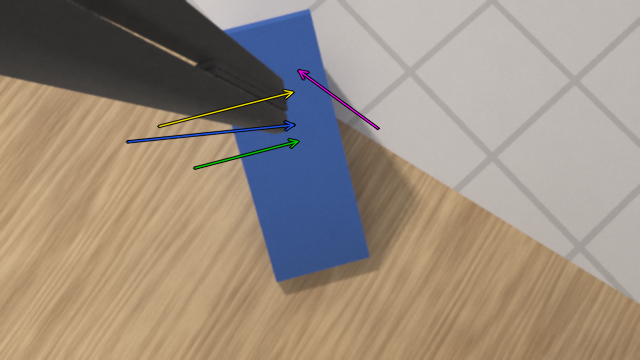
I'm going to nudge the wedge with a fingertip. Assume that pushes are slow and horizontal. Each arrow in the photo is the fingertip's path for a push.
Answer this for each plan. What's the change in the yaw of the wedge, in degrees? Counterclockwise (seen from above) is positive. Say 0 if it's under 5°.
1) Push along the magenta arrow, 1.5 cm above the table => 20
